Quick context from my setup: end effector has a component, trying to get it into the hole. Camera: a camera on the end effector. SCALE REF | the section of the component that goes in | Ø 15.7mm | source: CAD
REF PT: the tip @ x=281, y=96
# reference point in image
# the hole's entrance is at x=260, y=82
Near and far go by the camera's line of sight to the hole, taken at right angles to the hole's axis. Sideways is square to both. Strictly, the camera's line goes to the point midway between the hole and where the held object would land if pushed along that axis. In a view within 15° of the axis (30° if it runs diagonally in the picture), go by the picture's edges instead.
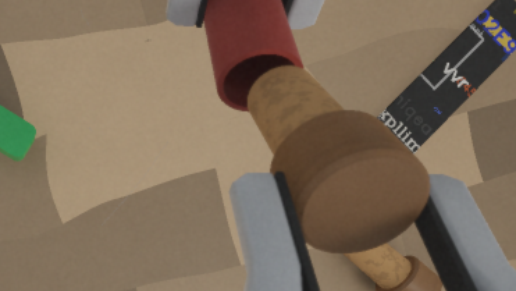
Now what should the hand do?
Swing the component's rear end 11° left and 13° to the far side, pivoting on its tip. Shift the component 3.4 mm left and 3.8 mm to the near side. Then slide it straight in.
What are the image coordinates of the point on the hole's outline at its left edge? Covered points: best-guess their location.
x=224, y=92
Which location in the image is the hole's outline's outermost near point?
x=252, y=56
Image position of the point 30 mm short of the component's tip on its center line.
x=340, y=176
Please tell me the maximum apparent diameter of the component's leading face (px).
72 px
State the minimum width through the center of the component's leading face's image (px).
55 px
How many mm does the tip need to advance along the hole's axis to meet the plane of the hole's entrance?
2.3 mm
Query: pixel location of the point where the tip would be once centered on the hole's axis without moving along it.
x=261, y=89
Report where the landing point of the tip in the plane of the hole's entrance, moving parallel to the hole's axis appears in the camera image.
x=279, y=89
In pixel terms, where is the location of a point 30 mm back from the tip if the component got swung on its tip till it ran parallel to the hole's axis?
x=313, y=209
